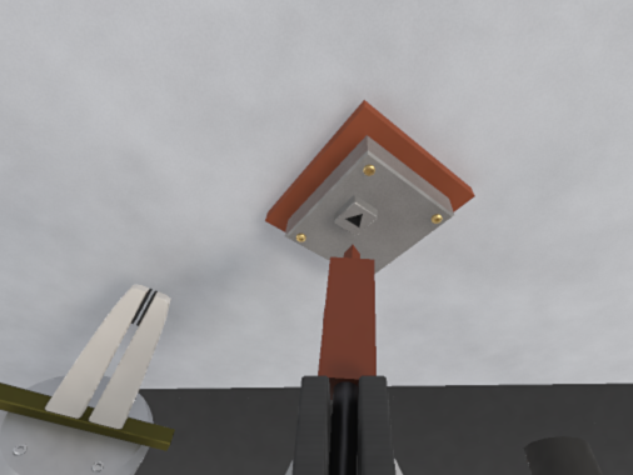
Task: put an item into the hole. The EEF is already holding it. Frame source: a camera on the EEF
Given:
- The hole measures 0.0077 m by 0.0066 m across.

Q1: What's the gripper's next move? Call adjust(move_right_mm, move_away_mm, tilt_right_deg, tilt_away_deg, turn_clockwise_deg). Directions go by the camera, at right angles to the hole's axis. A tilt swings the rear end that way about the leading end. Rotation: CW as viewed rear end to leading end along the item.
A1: adjust(1.3, -0.7, 2, -2, 37)

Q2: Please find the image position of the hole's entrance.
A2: (355, 220)

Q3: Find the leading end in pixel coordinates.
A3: (352, 249)

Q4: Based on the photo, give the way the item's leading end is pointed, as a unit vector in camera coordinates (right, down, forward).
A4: [0.05, -0.68, 0.73]

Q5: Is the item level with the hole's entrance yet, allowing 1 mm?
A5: no

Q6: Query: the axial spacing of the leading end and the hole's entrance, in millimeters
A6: 16.2 mm

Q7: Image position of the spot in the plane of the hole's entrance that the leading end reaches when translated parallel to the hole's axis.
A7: (352, 221)

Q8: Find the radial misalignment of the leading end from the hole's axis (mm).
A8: 1.5 mm
